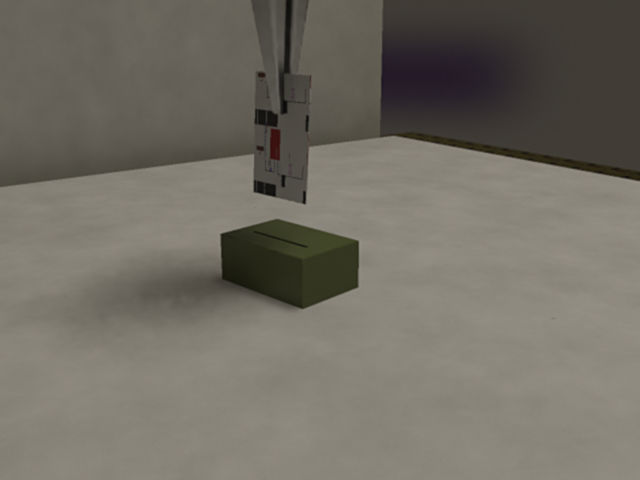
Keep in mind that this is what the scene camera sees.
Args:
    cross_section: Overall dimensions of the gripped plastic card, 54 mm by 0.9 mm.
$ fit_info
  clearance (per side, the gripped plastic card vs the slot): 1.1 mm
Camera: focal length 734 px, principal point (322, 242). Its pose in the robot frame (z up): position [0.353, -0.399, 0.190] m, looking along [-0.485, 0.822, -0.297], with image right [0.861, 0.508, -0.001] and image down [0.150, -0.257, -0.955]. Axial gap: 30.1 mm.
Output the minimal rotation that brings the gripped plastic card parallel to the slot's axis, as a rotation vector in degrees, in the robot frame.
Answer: [4, -1, 0]
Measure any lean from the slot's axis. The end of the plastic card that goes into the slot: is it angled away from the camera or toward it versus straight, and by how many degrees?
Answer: Toward the camera, 2.6°
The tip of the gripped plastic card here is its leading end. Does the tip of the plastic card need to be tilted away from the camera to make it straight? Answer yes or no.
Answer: yes
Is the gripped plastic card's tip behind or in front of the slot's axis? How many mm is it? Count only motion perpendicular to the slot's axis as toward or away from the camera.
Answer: Can't tell exactly from this view: probably between 2.0 mm in front and 9.0 mm behind. I'd look again from closer, or from another side.
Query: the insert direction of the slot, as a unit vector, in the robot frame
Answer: [0.00, 0.00, -1.00]
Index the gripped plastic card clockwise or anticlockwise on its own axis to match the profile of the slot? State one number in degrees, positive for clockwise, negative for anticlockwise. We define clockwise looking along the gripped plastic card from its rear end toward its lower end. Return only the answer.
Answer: 0.0
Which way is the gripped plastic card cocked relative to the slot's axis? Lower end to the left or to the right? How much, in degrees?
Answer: 2.7 deg left
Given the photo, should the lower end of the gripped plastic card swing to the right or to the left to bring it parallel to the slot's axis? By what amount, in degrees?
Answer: 2.7 deg right
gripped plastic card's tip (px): (279, 198)
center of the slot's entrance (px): (279, 239)
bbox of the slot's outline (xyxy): [252, 231, 309, 247]
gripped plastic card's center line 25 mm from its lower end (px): (280, 162)
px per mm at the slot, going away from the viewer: 0.4
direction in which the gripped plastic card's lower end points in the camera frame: [-0.04, 0.97, 0.25]
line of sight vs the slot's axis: 73.0 deg
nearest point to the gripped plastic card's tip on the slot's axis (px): (278, 198)
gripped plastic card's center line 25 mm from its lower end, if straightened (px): (278, 163)
